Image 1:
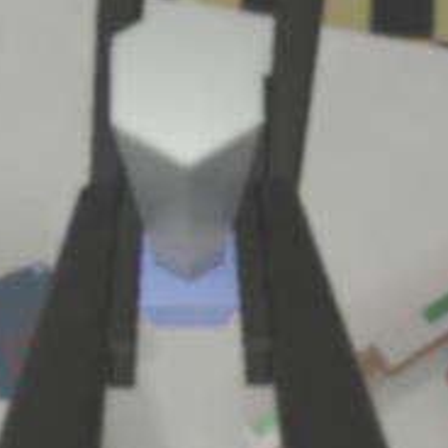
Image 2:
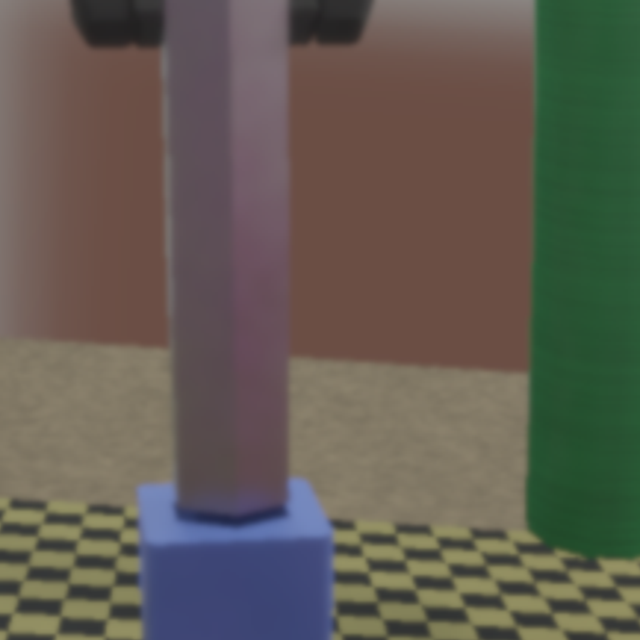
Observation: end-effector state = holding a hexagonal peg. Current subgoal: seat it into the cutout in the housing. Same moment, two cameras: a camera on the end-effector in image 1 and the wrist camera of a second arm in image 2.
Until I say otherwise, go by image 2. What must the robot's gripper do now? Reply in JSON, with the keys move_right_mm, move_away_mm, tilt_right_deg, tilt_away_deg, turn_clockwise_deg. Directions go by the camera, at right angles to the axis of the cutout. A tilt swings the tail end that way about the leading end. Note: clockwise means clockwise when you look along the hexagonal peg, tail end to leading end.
{"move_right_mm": 0.0, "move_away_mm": 0.0, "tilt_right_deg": 0, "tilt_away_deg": 0, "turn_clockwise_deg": 0}
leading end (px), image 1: [188, 241]
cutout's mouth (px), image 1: [188, 242]
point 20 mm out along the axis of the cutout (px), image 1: [188, 222]
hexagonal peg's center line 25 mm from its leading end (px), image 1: [188, 215]
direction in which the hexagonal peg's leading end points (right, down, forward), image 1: [-0.01, 0.28, 0.96]
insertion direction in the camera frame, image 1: [-0.01, 0.28, 0.96]
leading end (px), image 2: [230, 495]
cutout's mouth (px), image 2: [230, 509]
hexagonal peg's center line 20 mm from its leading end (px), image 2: [226, 217]
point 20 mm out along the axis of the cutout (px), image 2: [226, 232]
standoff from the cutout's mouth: 1.0 mm
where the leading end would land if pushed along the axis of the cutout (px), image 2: [230, 509]
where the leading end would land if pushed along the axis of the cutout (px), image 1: [188, 242]
